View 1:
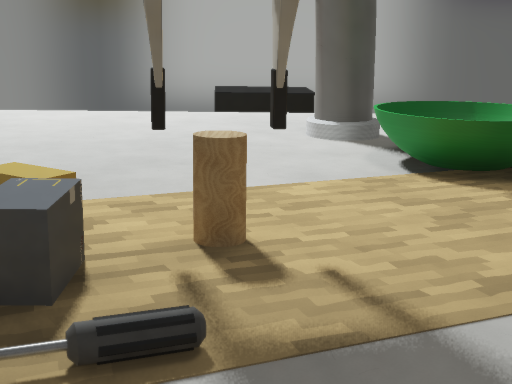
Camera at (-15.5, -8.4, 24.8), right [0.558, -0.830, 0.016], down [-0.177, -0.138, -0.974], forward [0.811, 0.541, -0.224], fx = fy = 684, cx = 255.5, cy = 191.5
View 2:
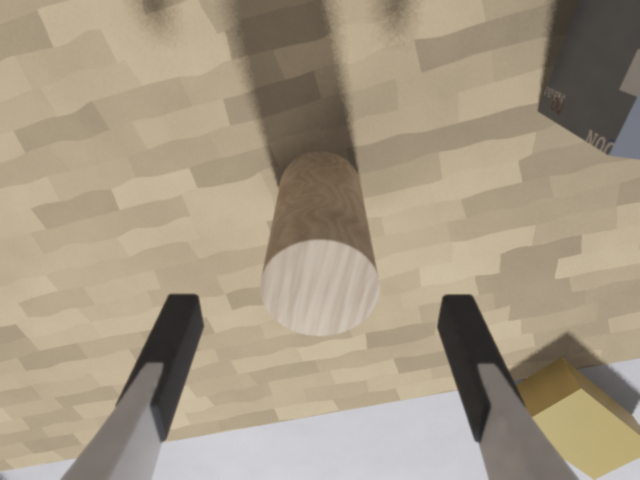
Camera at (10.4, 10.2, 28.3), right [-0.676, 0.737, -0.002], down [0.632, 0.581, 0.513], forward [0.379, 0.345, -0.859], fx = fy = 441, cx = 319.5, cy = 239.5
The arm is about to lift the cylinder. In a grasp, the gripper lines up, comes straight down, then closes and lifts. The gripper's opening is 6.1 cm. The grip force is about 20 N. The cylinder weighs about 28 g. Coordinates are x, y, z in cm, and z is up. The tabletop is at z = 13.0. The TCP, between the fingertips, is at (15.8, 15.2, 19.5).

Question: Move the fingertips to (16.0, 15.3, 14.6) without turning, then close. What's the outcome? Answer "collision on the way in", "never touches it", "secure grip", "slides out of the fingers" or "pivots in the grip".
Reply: secure grip
